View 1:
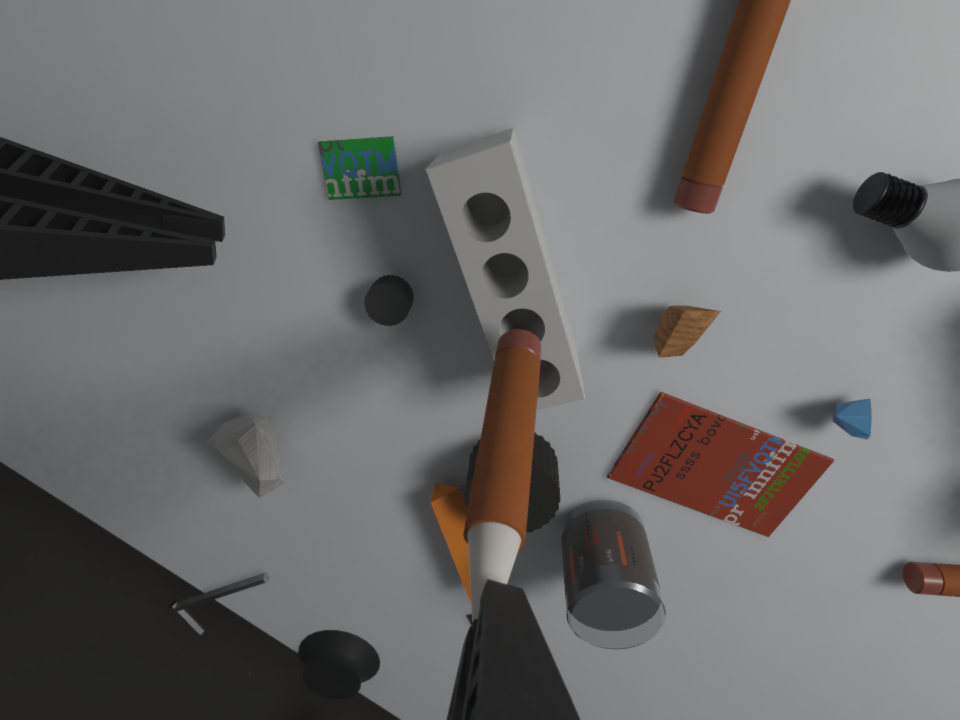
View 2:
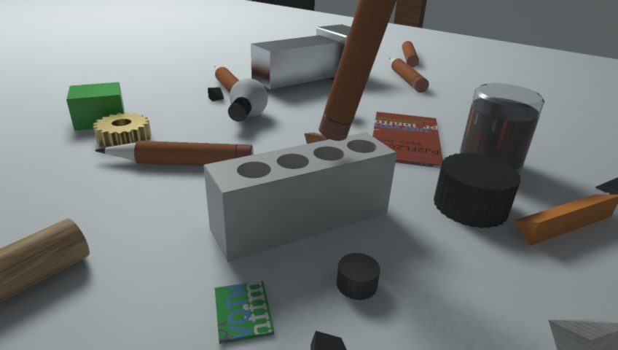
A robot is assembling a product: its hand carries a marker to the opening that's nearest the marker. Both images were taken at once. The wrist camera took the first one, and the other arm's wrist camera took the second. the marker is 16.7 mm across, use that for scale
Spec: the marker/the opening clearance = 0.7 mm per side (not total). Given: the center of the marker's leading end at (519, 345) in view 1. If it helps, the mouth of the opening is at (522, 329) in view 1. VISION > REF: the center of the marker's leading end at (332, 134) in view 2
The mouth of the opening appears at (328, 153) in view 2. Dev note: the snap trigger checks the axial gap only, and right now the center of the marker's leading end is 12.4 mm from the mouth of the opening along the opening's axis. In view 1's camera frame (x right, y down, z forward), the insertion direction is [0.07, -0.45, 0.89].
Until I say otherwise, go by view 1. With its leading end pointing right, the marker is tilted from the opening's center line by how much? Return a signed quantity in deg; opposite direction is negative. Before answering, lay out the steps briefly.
Leading end at (519, 345)
50 mm back along its center line: (506, 444)
If it were straight, that would be at (517, 417)
The difference has a component of 10.8 px left
At about 3.27 px/mm, that's 10.8 / 3.27 = 3.3 mm
Its rear end leans asin(3.3 / 50) = 4° that way, so its leading end points right
Answer: 4
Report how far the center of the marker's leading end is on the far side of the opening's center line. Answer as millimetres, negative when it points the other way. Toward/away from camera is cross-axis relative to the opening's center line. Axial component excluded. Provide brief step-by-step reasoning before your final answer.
View 1: leading end at (519, 345), opening at (522, 329)
View 2: leading end at (332, 134), opening at (328, 153)
Let g be the gap along the axis, d the offset away from view 1's camera, and s the offset to the right in view 1
s ≈ -0.8 mm
In view 1 it looks 6.0 mm out along the axis: 0.41 g + 0.91 d = 6.0
In view 2 it looks 10.8 mm out along the axis: 0.89 g + 0.12 d + 0.44 s = 10.8
Solving: g = 12.4 mm, d = 1.0 mm
Answer: 1.0
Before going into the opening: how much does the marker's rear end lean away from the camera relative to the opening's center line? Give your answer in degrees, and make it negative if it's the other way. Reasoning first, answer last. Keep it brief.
If it were straight, the marker would be seen about 26° from end-on
It's seen about 39° from end-on
Its rear end leans 39 - 26 = 13° farther from the camera, so its leading end points closer to the camera
Answer: 13
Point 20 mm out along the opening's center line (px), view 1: (521, 352)
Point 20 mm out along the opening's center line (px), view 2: (331, 121)
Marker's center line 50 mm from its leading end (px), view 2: (361, 47)
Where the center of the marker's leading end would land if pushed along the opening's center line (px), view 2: (330, 153)
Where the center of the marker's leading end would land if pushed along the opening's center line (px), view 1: (519, 331)
